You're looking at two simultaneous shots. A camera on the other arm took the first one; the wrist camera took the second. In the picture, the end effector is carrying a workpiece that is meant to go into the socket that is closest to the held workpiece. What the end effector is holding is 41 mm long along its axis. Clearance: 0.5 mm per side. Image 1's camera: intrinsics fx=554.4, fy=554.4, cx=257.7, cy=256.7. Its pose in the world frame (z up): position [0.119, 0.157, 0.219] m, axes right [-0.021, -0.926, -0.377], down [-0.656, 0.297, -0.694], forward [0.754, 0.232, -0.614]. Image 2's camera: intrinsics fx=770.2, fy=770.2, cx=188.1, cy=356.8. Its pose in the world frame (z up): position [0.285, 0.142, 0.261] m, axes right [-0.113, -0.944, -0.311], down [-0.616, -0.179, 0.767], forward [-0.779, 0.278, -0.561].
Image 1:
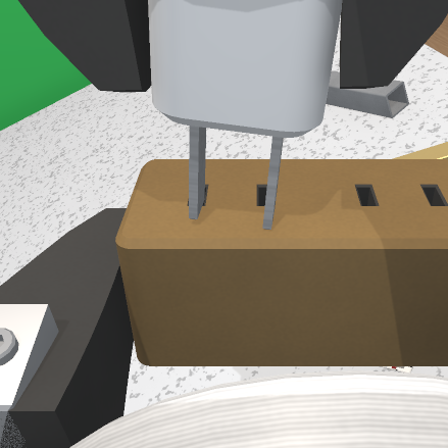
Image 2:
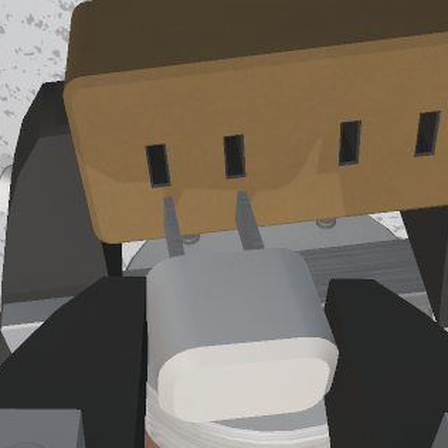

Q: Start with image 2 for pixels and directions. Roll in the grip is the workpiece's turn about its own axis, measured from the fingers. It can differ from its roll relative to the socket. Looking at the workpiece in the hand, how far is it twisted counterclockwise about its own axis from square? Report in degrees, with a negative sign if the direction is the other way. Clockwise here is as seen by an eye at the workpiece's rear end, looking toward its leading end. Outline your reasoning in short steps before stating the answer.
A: Across its leading end, its midline runs from (163, 210) to (244, 204)
Square in the fingers, that would run from (163, 210) to (244, 204)
So it's rolled about 0°
=> 0
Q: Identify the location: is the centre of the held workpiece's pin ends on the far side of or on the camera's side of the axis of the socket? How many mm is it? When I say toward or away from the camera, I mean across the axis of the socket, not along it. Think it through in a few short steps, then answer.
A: Image 2: leading end at (204, 207), socket at (196, 161)
Image 1: leading end at (232, 215), socket at (231, 194)
Let g be the gap along the axis, d the offset away from image 2's camera, and s the offset to the right in image 2
s ≈ 0.3 mm
In image 2 it looks 7.8 mm out along the axis: 0.54 g + 0.84 d = 7.8
In image 1 it looks -3.6 mm out along the axis: 0.87 g - 0.5 d - 0.02 s = -3.6
Solving: g = 0.9 mm, d = 8.7 mm
=> Far side, 8.7 mm
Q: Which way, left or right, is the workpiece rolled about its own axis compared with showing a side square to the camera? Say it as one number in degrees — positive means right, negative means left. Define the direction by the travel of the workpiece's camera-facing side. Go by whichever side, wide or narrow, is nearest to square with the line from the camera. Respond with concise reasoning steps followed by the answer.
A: Across its leading end, its midline runs from (163, 210) to (244, 204)
Square to the camera, that would run from (164, 218) to (243, 196)
So it's rolled about 14° right
=> 14
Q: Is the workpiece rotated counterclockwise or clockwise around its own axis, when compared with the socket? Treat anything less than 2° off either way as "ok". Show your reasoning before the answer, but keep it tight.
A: Across its leading end, its midline runs from (163, 210) to (244, 204)
Matched to the socket, that would run from (163, 214) to (244, 200)
So it's rolled about 7° clockwise
=> Clockwise
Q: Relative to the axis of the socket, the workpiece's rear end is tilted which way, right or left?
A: Right
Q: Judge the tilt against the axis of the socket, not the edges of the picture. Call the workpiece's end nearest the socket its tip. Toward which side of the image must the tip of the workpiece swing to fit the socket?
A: Right
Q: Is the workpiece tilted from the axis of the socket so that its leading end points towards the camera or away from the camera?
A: Towards
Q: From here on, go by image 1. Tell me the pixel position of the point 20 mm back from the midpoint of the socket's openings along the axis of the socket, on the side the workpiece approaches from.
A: (228, 90)
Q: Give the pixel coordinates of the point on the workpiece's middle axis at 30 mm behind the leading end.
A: (243, 40)
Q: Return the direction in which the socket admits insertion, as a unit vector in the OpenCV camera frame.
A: [0.00, 0.81, 0.59]
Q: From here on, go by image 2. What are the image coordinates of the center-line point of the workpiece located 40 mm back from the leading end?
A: (249, 385)
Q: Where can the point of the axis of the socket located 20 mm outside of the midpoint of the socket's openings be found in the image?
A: (205, 236)
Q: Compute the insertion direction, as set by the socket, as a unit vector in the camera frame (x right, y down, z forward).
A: [-0.06, -0.72, 0.69]
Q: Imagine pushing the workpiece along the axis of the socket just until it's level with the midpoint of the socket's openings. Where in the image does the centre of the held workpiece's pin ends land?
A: (203, 204)
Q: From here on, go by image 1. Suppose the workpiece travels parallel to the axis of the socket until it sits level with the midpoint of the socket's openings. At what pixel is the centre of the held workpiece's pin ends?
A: (232, 219)
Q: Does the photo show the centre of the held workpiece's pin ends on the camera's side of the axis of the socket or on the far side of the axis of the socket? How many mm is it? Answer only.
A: Camera's side, 8.7 mm
